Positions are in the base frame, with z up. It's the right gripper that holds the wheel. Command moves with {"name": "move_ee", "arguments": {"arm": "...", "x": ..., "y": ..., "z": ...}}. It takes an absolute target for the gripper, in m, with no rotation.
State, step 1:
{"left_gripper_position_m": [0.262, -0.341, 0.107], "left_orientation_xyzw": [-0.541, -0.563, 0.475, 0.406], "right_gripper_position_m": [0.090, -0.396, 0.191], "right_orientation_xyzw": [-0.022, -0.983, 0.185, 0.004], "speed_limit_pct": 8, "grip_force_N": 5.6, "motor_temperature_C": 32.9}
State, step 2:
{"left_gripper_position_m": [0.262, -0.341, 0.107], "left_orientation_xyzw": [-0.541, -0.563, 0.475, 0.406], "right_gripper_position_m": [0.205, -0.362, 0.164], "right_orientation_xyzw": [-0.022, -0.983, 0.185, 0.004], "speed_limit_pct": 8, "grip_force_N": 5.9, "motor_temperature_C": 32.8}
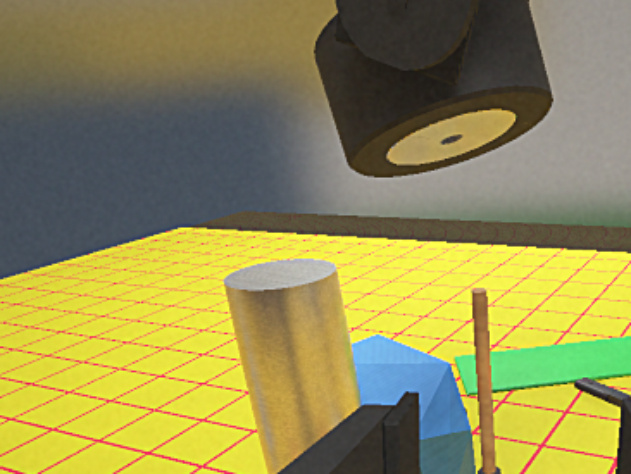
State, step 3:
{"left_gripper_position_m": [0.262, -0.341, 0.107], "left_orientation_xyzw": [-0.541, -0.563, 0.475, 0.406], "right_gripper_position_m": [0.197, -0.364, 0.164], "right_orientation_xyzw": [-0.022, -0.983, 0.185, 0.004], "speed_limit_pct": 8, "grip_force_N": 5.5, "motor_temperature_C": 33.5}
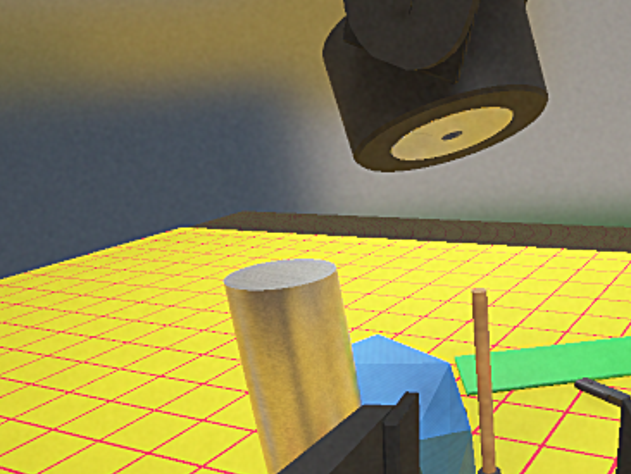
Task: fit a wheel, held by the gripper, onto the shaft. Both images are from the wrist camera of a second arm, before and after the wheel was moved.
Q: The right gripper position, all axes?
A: [0.197, -0.364, 0.164]
